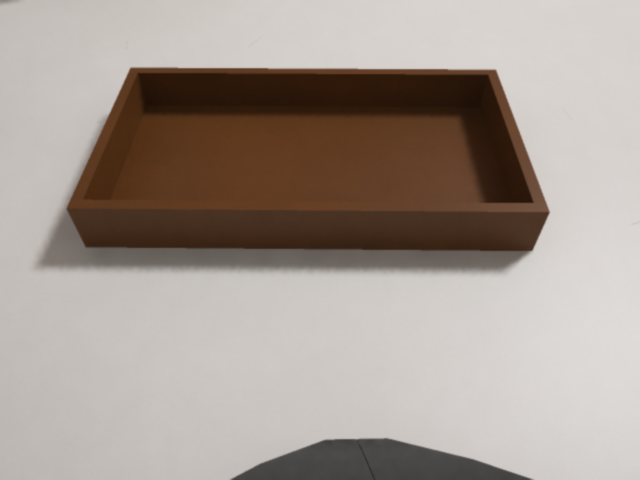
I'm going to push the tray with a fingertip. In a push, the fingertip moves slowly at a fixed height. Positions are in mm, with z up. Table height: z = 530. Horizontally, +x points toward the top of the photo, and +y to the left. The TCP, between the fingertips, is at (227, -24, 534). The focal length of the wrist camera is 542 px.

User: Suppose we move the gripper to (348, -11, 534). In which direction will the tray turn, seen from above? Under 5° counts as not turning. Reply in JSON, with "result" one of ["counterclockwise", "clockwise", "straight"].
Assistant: {"result": "straight"}
